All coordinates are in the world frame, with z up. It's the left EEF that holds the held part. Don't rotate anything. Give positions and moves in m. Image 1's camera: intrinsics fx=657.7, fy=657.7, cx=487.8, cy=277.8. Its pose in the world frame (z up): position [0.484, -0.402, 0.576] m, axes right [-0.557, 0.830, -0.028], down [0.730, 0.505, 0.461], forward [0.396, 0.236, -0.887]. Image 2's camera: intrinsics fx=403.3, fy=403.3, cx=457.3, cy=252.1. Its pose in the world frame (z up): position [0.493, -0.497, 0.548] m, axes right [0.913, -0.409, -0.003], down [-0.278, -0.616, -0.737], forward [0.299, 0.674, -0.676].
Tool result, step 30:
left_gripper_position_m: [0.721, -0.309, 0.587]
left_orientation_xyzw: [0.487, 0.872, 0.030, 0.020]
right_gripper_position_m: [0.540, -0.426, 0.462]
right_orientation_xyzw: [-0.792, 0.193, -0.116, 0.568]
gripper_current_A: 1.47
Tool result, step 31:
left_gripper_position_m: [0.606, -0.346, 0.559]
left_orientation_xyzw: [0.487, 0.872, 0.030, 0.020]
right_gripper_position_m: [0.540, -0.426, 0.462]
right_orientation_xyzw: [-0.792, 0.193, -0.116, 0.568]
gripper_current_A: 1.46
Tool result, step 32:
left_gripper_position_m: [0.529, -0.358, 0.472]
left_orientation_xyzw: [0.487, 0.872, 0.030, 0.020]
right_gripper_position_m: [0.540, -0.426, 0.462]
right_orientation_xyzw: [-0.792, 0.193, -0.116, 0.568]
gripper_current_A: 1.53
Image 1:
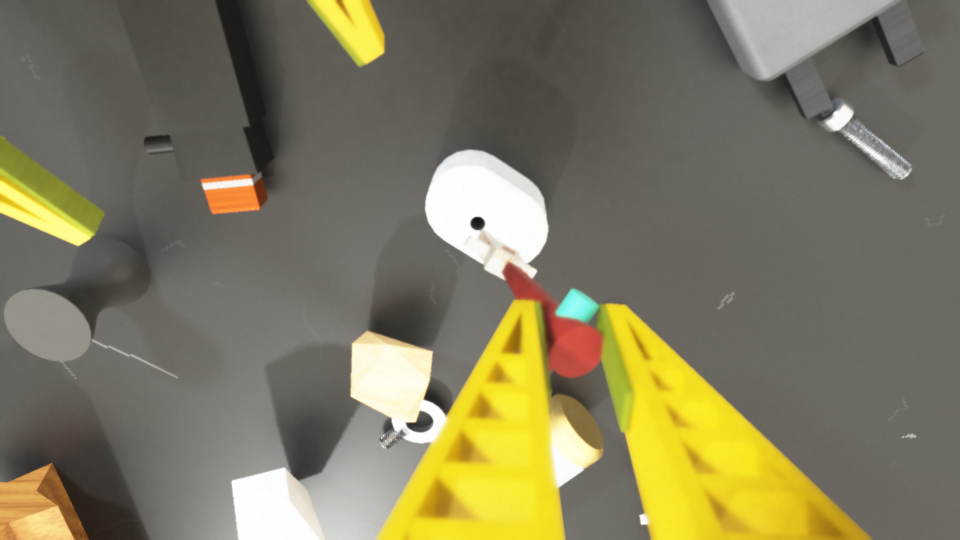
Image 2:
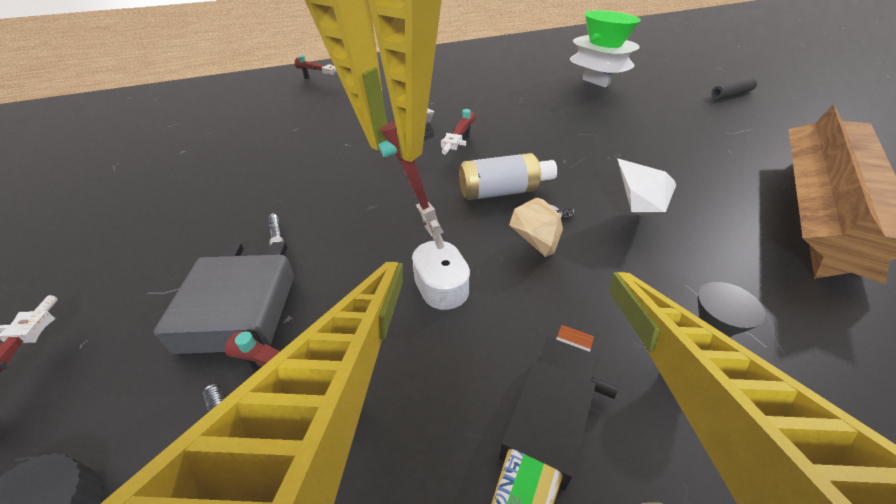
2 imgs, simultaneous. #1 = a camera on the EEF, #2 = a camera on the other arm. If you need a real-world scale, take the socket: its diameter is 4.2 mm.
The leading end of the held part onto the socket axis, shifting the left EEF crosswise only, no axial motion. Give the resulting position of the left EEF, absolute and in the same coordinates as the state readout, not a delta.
[0.531, -0.359, 0.472]
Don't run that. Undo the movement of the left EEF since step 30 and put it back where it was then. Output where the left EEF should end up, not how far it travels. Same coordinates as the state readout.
[0.721, -0.309, 0.587]
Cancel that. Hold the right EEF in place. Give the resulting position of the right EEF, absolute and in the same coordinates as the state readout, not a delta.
[0.540, -0.426, 0.462]
